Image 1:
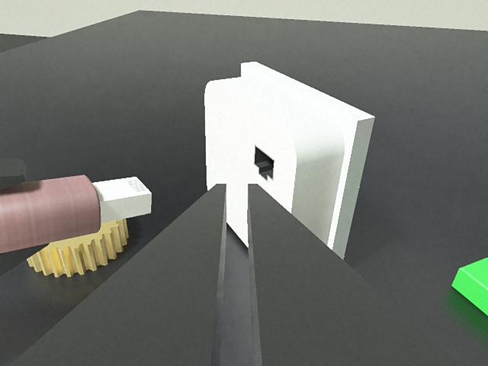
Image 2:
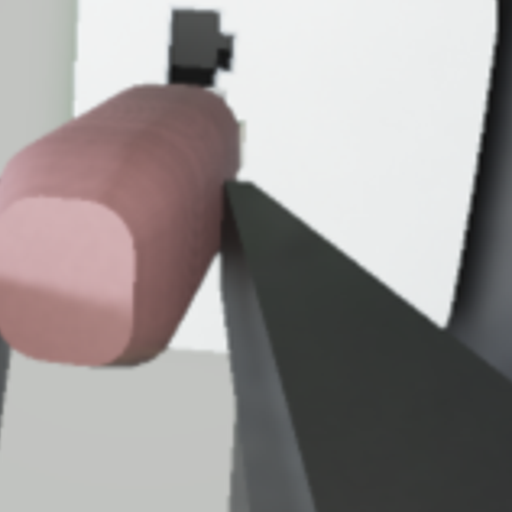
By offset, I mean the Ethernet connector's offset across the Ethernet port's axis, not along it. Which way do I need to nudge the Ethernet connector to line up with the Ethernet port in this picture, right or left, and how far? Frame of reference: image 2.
Left, 1 mm

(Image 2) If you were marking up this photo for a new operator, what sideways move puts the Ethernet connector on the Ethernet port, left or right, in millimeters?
Left, 1 mm

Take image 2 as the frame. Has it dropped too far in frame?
Yes

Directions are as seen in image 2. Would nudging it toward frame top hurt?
No

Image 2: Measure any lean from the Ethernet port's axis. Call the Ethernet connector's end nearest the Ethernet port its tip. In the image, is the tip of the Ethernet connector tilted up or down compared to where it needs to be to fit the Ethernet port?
down

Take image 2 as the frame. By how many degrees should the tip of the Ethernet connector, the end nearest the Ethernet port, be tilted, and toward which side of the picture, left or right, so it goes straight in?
8.4° to the left
